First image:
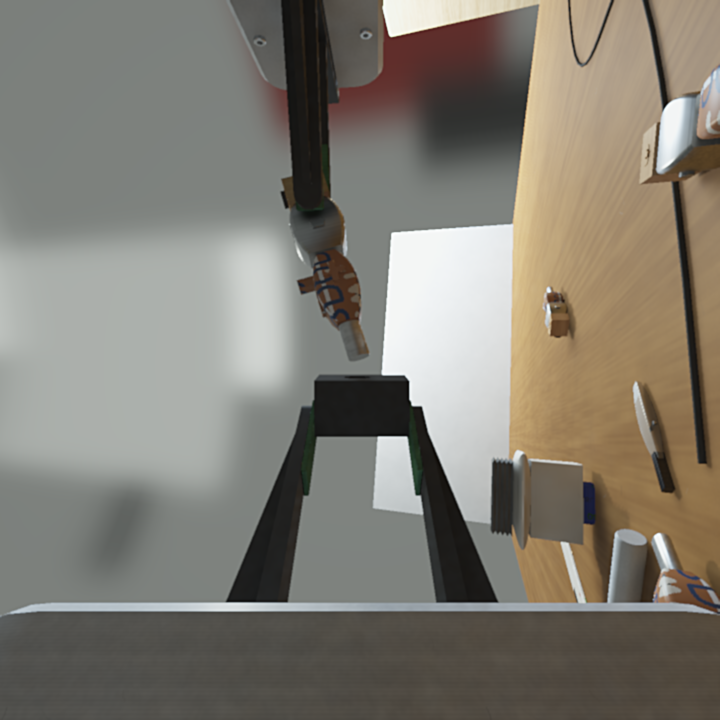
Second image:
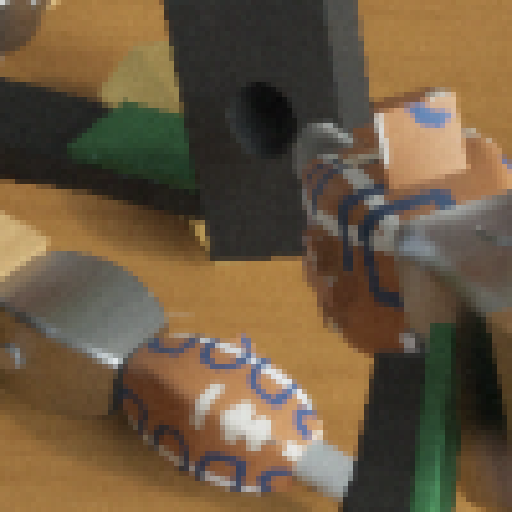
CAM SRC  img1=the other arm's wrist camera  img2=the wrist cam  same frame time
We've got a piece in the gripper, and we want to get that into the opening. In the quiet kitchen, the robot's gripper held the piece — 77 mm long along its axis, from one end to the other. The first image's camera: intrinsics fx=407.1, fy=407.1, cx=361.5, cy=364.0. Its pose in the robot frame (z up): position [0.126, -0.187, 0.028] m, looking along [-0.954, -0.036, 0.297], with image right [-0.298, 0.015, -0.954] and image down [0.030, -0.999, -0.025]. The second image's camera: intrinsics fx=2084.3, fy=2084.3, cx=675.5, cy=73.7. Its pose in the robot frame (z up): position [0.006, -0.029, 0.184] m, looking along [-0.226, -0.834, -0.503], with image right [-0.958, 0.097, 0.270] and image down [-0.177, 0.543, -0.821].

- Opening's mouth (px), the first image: (357, 377)
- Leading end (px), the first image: (359, 357)
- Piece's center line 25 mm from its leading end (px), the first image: (339, 296)
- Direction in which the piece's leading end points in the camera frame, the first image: [0.29, 0.90, -0.32]
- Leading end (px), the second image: (322, 160)
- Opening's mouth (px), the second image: (262, 121)
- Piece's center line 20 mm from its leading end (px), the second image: (388, 216)
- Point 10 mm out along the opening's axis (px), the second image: (247, 181)
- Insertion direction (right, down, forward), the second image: [-0.03, -0.53, 0.84]
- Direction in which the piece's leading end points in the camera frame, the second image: [-0.43, -0.20, 0.88]
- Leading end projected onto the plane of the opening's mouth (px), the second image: (329, 125)
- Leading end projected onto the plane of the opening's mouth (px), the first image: (359, 374)
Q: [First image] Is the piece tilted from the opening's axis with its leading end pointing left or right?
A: Right
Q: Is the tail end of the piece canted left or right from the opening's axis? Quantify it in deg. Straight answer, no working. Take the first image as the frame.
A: 17 degrees left
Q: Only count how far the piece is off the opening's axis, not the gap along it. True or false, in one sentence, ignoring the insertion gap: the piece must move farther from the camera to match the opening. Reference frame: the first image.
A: False, it must not move farther from the camera.
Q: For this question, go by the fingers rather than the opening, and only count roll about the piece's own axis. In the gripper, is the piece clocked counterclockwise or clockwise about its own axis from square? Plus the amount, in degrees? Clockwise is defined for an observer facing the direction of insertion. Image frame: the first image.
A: 9 degrees counterclockwise
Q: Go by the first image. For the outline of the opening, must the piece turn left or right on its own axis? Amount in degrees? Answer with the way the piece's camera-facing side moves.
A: 3 degrees left
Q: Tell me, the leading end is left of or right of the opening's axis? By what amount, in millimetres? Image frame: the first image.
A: 0.8 mm right
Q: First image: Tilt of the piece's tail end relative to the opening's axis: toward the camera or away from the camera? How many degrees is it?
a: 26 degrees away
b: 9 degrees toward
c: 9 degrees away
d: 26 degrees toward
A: a
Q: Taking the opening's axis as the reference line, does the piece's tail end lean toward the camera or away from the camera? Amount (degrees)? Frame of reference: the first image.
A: 26 degrees away
